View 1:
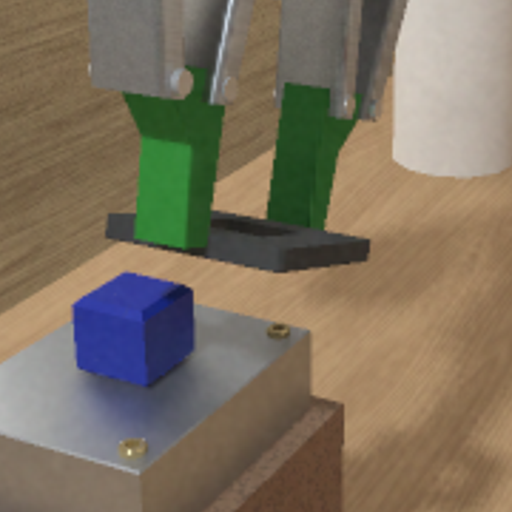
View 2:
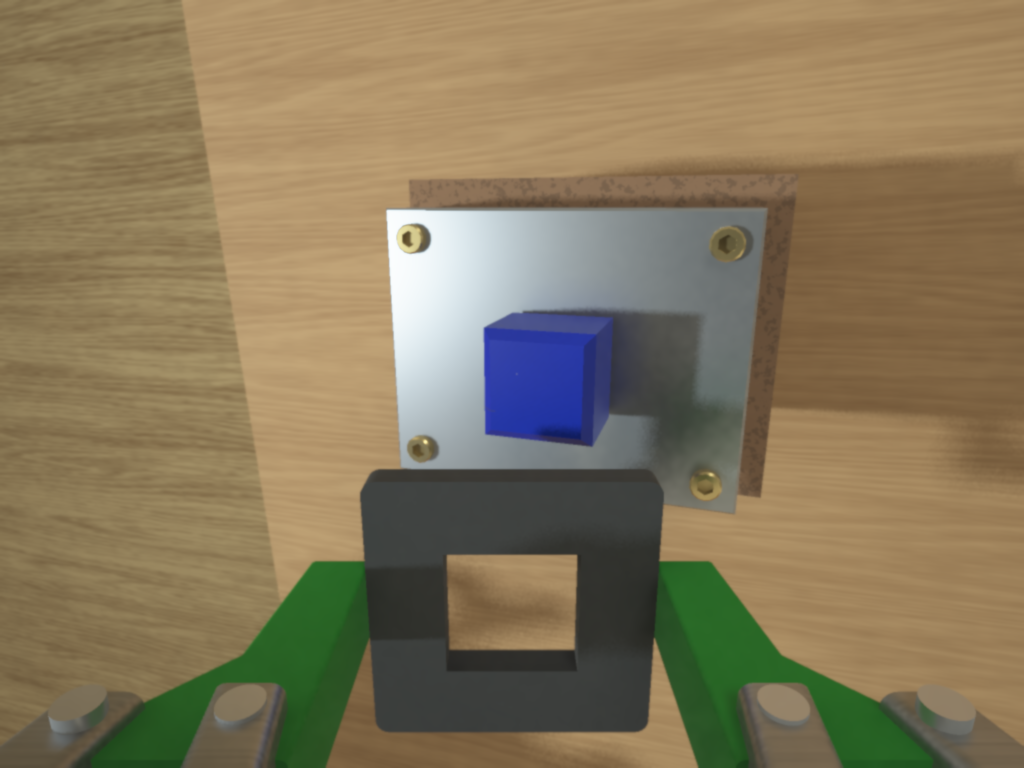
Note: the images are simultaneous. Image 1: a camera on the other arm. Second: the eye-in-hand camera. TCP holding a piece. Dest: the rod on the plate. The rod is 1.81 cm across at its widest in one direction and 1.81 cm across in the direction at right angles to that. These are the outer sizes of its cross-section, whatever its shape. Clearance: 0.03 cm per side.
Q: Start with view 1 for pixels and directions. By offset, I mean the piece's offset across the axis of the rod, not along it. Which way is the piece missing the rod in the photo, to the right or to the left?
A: It's missing it to the right.
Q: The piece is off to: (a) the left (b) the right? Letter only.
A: b
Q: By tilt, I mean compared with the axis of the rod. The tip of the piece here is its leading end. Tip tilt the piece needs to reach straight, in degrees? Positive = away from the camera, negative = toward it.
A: +15°
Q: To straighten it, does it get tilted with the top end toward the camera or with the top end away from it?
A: Top toward
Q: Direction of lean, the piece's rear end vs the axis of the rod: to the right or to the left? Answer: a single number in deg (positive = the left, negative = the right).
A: -10
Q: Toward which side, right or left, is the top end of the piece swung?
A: right
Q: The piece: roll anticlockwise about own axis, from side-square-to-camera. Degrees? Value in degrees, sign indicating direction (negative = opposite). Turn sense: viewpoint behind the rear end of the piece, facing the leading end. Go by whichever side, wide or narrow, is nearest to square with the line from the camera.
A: -30
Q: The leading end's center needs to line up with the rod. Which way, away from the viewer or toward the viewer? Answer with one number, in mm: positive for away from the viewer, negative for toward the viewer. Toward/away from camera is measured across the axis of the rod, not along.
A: +14.8
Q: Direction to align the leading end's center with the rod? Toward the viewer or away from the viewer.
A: away
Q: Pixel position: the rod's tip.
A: (133, 290)
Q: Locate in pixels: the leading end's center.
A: (242, 250)
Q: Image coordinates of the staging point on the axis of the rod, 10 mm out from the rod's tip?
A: (130, 248)
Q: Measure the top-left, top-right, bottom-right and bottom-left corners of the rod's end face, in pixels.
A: (82, 297), (125, 271), (182, 284), (141, 311)
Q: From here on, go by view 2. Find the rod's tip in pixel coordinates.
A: (535, 389)
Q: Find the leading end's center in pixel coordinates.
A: (511, 595)
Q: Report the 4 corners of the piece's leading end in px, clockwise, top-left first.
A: (366, 467), (657, 467), (641, 708), (382, 708)
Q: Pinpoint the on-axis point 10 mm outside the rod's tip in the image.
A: (515, 408)
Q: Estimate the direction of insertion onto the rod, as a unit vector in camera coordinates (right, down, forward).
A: [0.31, -0.26, 0.91]
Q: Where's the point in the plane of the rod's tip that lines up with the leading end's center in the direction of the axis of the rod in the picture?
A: (539, 545)
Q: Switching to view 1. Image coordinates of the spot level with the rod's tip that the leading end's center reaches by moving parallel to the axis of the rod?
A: (243, 314)
